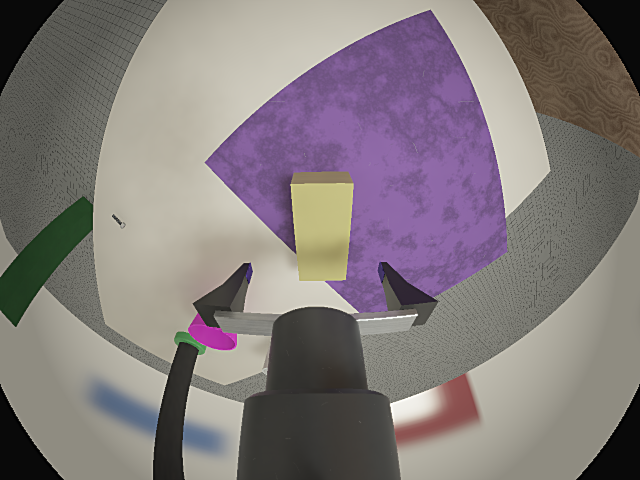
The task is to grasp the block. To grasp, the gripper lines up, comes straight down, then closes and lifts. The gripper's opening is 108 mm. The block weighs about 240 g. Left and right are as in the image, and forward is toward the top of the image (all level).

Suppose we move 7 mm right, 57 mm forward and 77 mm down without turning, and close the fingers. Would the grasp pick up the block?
No.

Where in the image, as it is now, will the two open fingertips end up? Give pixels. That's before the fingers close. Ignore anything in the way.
(268, 172) and (374, 172)

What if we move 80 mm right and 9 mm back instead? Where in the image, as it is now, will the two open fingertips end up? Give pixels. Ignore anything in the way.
(346, 273) and (451, 268)

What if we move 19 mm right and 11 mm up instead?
(271, 276) and (402, 274)

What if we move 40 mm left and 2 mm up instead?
(209, 268) and (331, 269)

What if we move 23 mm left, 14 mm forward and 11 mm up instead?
(219, 263) and (355, 263)

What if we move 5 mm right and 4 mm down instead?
(257, 263) and (382, 262)

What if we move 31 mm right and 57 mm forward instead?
(280, 205) and (428, 207)

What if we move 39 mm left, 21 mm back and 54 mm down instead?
(232, 247) and (328, 247)

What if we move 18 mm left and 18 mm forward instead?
(227, 250) and (360, 249)
